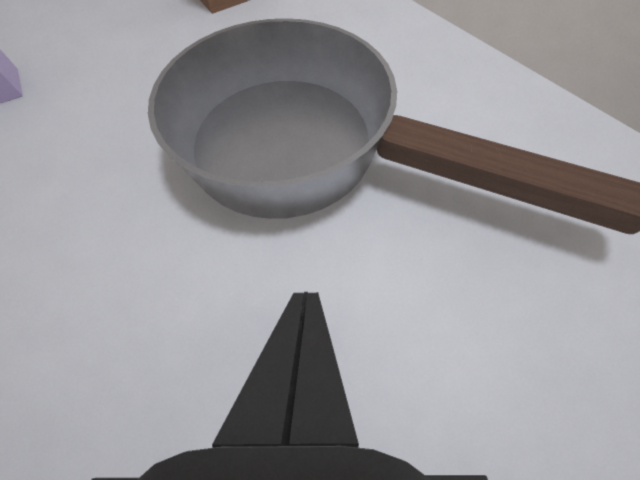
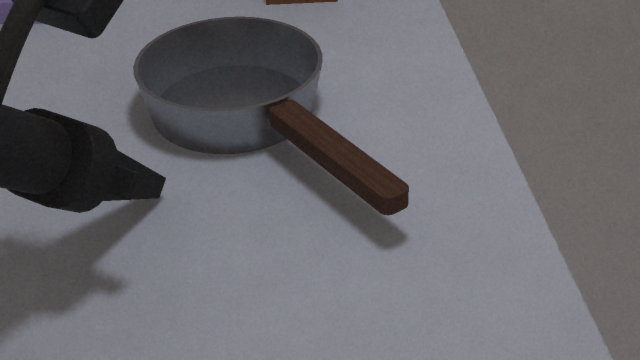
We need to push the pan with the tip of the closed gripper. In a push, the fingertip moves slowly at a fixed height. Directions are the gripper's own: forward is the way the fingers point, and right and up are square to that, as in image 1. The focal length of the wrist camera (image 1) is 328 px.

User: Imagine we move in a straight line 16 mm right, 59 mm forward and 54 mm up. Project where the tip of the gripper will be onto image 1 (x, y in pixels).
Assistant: [333, 180]

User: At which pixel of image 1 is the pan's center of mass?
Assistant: [293, 129]

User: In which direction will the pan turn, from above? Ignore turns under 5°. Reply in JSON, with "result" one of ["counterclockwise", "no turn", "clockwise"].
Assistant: {"result": "counterclockwise"}
